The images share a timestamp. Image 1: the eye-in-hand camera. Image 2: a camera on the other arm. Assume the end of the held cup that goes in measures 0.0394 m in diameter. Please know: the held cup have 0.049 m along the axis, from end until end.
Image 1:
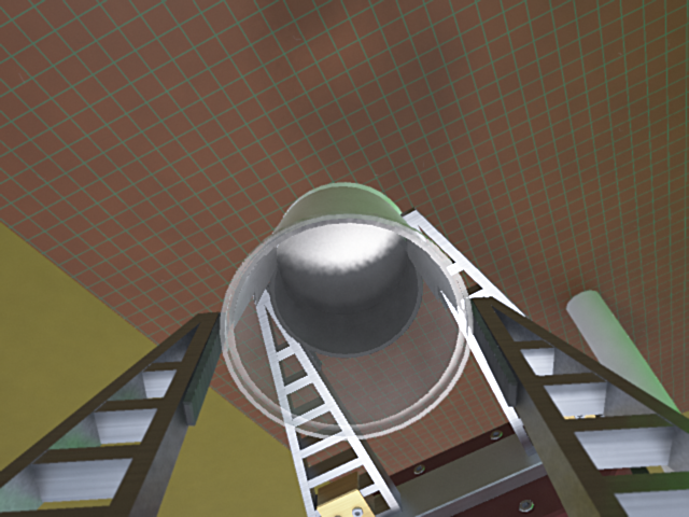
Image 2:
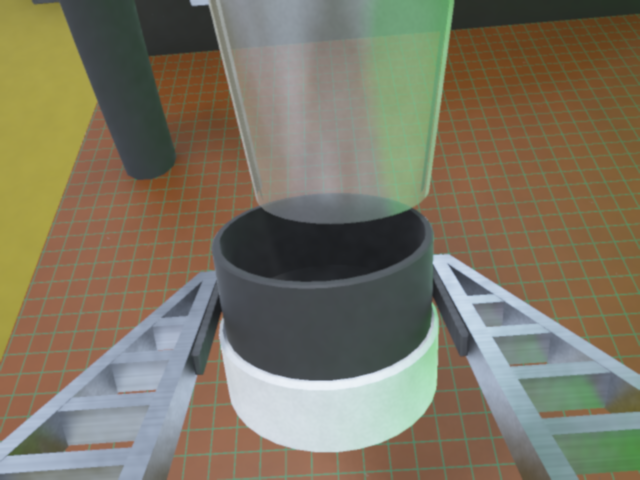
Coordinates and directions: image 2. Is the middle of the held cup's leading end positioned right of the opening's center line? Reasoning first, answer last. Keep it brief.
Leading end at (342, 188), opening at (321, 230)
Gap along the axis ≈ 4.6 mm
Pushed straight in, it lands at (342, 207)
Its miss has a component of 22.5 px right
Scale that way ≈ 4.49 px/mm
Offset = 22.5 / 4.49 = 5.0 mm
=> Yes
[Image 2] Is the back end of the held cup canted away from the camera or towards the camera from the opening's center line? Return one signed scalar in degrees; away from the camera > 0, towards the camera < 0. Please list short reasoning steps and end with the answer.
If it were straight, the held cup would be seen about 70° from end-on
It's seen about 70° from end-on
Its back end leans 70 - 70 = 0°
=> 0
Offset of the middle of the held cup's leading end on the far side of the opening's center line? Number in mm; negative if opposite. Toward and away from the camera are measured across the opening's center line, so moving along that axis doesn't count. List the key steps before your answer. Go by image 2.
Image 2: leading end at (342, 188), opening at (321, 230)
Image 1: leading end at (342, 253), opening at (346, 290)
Let g be the gap along the axis, d the offset away from image 2's camera, and s the offset to the right in image 2
s ≈ 5.0 mm
In image 2 it looks 9.3 mm out along the axis: 0.91 g + 0.41 d - 0.01 s = 9.3
In image 1 it looks -10.7 mm out along the axis: 0.4 g - 0.84 d - 0.37 s = -10.7
Solving: g = 4.6 mm, d = 12.7 mm
=> 12.7
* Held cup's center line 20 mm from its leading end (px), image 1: (343, 280)
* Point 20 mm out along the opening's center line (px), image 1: (348, 320)
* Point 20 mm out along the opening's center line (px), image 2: (315, 138)
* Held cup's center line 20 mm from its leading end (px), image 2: (337, 100)
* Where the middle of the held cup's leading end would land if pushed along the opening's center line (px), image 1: (342, 248)
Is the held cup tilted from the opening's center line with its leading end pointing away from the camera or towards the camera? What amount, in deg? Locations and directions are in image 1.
0 degrees
